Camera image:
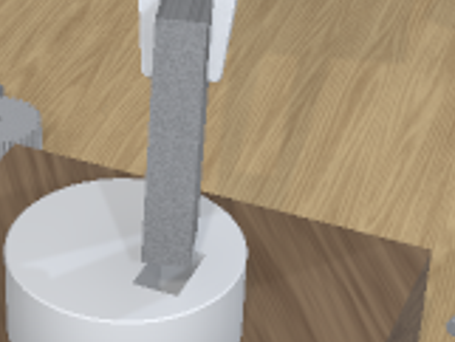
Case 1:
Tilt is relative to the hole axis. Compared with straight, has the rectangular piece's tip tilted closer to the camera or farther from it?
Closer to the camera.
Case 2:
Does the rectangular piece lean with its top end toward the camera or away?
away
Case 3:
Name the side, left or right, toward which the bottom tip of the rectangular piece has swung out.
left
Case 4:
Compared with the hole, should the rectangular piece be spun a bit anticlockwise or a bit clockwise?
clockwise
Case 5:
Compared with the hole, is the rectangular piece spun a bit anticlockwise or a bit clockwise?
anticlockwise
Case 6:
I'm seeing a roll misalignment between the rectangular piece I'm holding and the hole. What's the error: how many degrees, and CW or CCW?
15.3° CCW
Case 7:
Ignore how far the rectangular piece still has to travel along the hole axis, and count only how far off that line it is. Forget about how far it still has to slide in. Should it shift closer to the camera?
Yes
